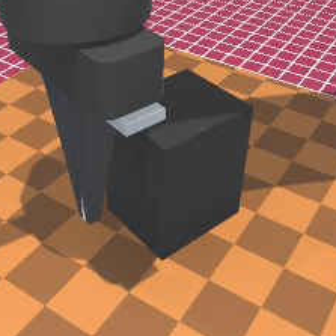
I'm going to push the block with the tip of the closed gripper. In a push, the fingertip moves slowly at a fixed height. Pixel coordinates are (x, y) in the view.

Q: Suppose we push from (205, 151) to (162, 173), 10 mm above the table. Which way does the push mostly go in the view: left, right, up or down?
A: left

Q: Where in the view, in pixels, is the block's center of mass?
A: (175, 161)

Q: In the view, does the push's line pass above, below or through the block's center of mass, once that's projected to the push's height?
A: Above it

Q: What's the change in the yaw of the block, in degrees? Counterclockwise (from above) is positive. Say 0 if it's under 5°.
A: 13
